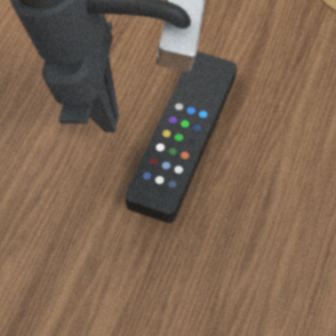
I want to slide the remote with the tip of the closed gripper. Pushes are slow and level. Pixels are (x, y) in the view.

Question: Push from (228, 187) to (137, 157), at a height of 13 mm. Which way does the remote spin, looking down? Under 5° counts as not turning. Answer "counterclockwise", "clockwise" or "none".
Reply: clockwise
